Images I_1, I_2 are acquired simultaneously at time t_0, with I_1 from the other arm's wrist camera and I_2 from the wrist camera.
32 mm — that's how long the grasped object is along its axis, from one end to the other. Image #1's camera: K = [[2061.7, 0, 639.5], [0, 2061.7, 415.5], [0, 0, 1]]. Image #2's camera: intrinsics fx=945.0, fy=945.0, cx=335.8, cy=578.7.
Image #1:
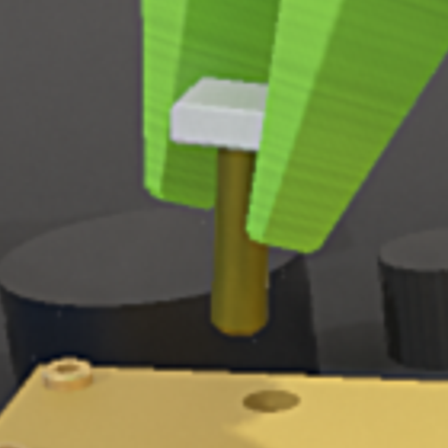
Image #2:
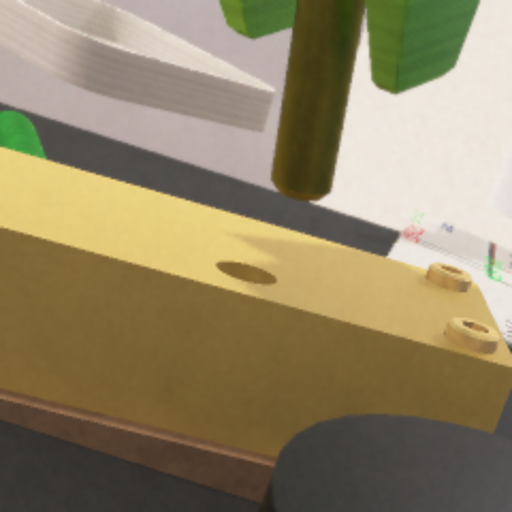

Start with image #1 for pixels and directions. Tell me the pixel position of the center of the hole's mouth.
[271, 401]
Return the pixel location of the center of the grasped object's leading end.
[238, 328]
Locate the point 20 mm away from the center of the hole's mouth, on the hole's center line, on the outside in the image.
[265, 261]
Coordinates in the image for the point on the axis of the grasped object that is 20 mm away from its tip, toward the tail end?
[244, 183]
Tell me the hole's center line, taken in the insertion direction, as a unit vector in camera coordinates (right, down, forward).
[-0.03, 0.92, 0.40]
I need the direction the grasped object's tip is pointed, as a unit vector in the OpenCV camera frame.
[-0.11, 0.93, 0.36]
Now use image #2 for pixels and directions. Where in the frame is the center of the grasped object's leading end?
[299, 195]
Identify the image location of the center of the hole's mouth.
[246, 272]
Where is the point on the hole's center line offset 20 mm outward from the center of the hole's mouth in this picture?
[285, 96]
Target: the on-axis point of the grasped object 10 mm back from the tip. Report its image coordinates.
[314, 102]
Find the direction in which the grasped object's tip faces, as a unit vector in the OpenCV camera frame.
[-0.19, 0.81, 0.56]
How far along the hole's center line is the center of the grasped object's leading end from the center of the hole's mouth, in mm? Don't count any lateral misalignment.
10.4 mm
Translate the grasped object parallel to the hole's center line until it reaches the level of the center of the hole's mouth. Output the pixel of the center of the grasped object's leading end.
[278, 281]
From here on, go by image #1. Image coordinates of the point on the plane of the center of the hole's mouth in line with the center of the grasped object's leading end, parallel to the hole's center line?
[241, 400]
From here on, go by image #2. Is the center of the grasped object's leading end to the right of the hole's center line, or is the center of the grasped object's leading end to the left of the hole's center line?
right
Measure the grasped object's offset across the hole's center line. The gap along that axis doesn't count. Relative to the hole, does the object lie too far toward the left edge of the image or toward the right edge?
It lies too far toward the right edge.
